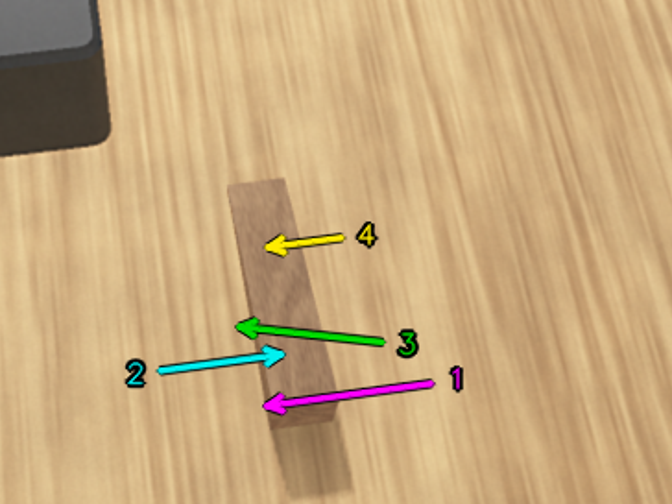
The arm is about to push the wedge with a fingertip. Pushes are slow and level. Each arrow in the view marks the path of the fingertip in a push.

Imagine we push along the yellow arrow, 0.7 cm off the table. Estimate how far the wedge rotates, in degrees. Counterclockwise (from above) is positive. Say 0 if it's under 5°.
18
